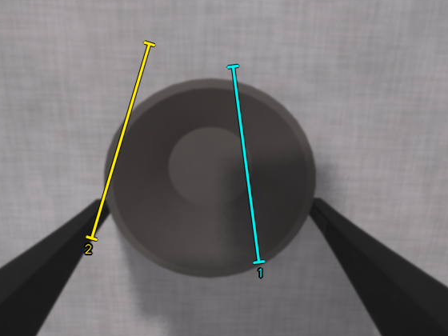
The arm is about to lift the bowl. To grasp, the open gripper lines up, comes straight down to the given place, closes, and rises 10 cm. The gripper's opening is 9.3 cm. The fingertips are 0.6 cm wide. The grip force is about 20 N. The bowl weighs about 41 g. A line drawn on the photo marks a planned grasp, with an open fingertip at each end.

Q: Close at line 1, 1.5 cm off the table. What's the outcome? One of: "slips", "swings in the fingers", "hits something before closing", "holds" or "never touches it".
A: holds
